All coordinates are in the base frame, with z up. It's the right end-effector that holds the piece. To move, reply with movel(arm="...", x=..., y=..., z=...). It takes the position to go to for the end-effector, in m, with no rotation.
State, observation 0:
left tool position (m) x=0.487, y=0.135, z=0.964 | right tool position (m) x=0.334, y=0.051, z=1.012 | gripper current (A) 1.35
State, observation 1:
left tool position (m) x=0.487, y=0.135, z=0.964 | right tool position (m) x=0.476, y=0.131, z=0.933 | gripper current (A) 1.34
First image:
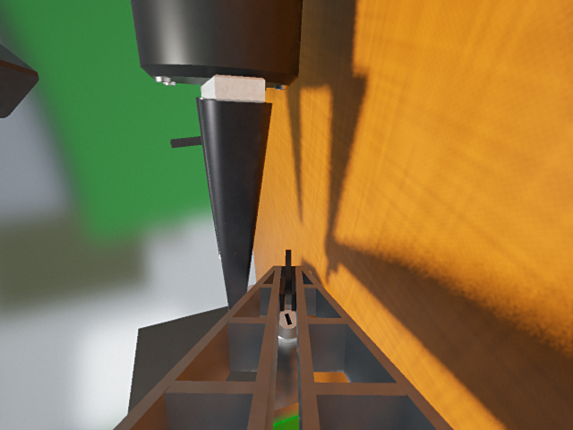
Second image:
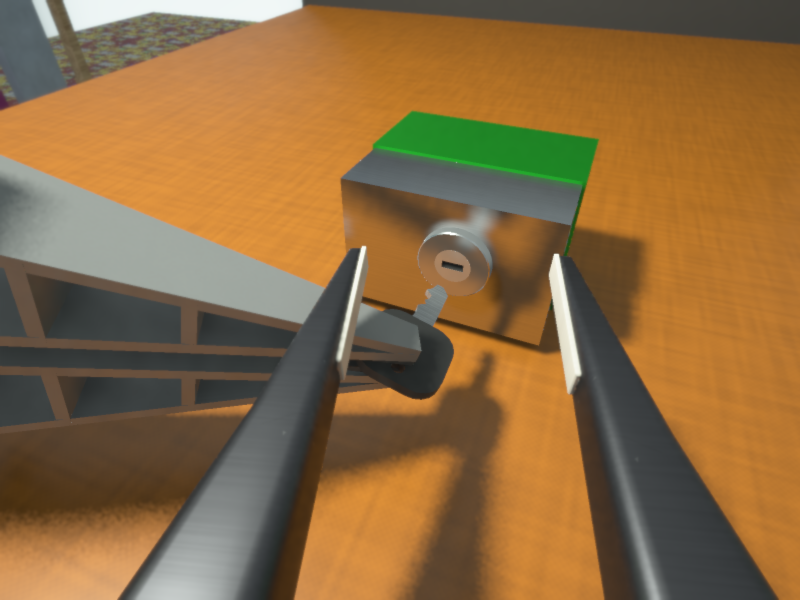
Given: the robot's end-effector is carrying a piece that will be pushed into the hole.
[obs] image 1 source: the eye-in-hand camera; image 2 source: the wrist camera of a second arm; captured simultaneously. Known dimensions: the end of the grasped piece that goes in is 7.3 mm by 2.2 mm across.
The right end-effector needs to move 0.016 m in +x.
movel(arm="right", x=0.492, y=0.131, z=0.933)
